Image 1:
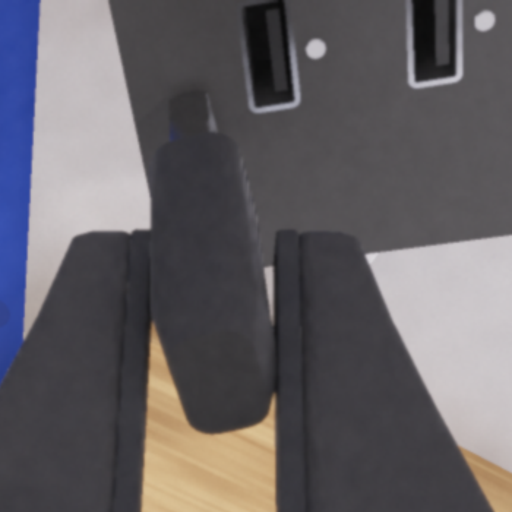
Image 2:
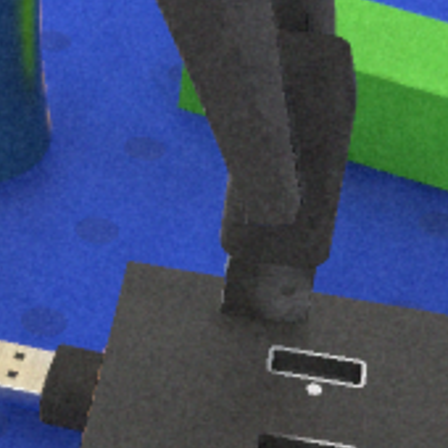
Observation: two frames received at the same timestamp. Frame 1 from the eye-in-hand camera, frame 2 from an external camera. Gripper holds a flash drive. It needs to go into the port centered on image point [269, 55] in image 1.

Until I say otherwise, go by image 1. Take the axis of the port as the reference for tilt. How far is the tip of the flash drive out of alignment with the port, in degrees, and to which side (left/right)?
3 degrees, left
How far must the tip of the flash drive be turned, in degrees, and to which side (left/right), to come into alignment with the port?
3 degrees, right
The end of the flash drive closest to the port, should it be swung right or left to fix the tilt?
It should be swung right.
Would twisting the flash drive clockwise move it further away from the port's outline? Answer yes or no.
No
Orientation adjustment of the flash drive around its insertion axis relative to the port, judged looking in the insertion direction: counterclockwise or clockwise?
clockwise
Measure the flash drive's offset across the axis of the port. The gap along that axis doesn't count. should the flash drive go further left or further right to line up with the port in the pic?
further right
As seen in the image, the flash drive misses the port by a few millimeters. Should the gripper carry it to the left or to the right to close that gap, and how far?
To the right, 8.1 mm
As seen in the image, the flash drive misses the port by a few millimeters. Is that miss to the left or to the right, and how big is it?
To the left, 8.1 mm
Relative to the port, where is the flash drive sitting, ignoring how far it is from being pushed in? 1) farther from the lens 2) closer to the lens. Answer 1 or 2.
1
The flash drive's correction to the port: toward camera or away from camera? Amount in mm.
Toward camera, 9.3 mm.
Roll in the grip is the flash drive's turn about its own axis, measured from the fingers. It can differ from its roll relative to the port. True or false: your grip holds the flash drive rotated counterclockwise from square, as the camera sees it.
True
